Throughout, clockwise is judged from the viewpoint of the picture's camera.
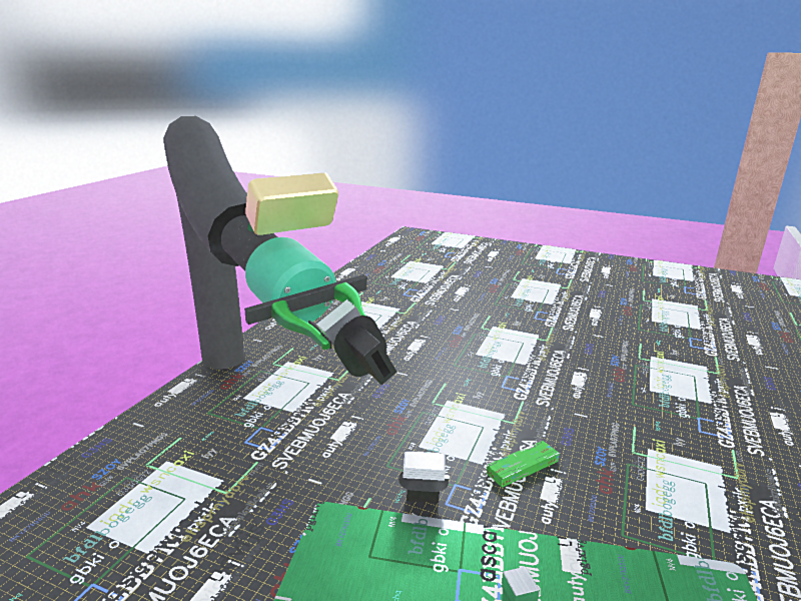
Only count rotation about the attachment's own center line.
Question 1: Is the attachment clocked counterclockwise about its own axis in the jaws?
Yes
